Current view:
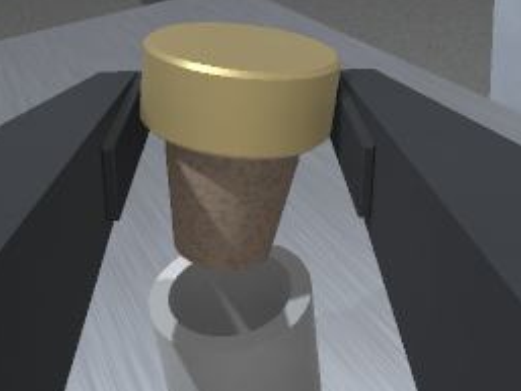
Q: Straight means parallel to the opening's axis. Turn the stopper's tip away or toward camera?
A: away

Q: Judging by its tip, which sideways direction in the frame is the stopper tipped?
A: Left
